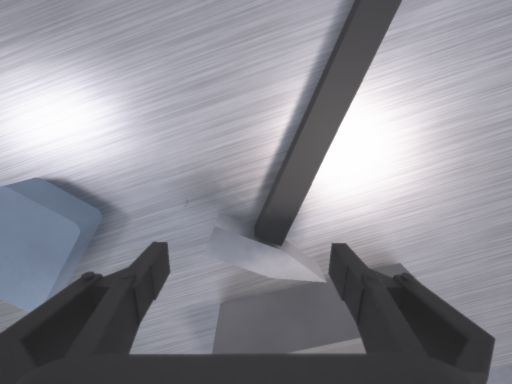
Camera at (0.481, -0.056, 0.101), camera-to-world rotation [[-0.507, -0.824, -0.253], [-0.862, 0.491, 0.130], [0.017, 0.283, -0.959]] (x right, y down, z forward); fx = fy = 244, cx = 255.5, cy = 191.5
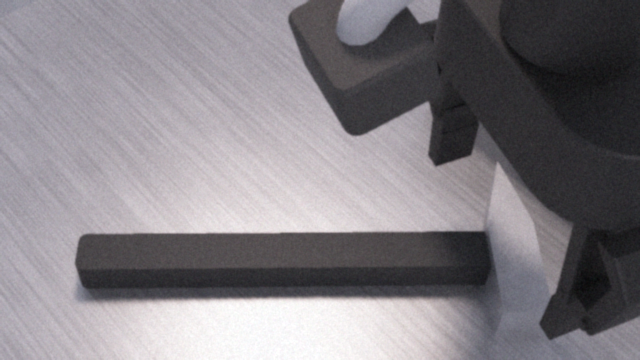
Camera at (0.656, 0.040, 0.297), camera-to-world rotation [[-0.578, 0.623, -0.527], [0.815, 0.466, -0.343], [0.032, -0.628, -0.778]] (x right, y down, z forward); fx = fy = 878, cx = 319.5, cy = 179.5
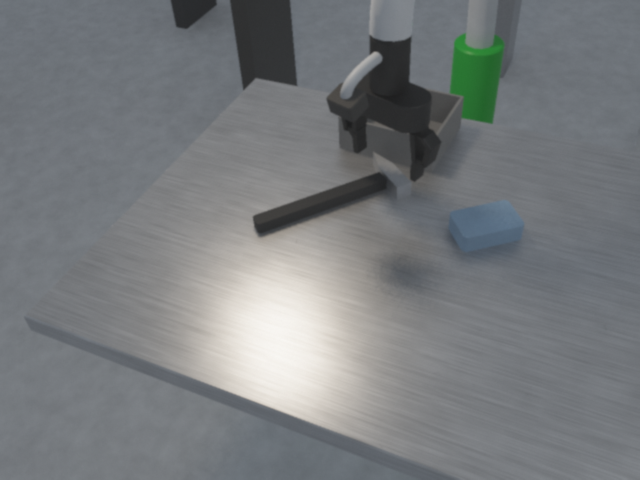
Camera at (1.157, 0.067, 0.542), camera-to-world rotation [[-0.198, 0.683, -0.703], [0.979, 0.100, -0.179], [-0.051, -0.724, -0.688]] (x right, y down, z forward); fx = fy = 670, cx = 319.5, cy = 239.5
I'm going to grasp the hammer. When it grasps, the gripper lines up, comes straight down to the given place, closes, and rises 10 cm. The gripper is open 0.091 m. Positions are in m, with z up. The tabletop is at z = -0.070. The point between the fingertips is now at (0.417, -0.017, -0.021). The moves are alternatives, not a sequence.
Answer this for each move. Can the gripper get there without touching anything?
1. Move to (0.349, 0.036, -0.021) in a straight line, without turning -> No
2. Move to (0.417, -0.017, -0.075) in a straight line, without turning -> No
